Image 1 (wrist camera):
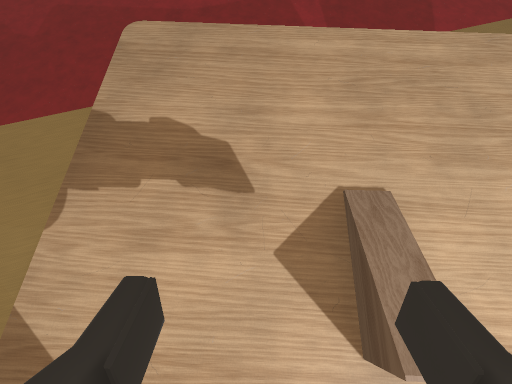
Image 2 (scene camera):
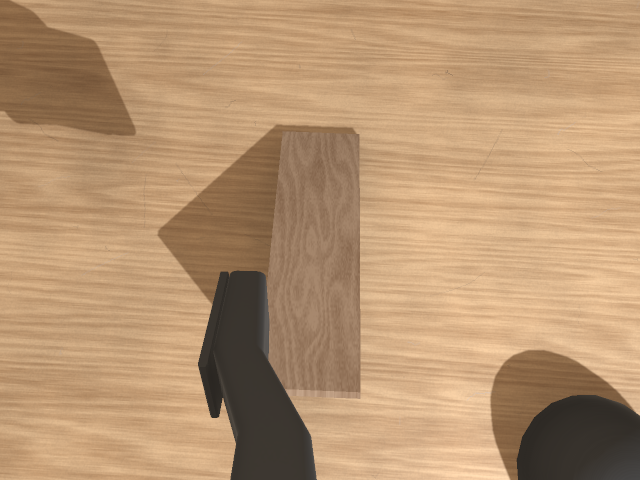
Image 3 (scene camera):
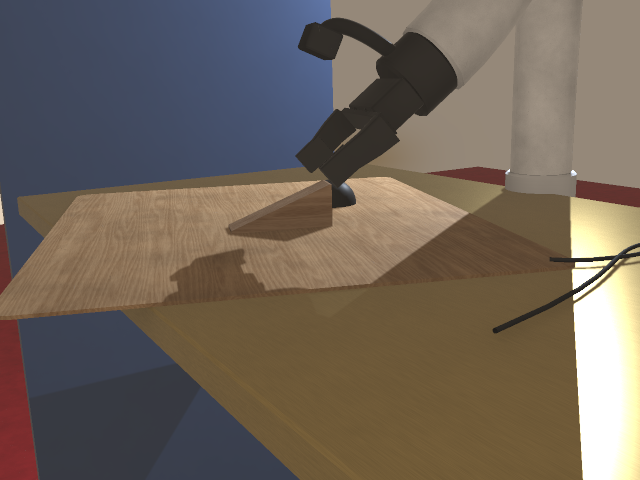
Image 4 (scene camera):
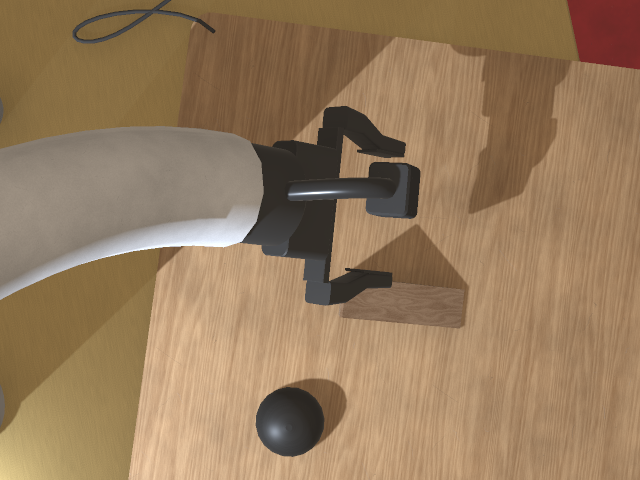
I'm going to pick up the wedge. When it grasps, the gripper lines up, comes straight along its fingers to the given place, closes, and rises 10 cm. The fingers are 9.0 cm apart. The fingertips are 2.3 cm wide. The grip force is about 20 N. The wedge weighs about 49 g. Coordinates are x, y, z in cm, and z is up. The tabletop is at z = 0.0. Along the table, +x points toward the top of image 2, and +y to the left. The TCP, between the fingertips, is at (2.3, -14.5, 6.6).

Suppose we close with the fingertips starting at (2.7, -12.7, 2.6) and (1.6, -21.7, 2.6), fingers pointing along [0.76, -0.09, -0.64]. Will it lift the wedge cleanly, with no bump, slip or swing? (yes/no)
no
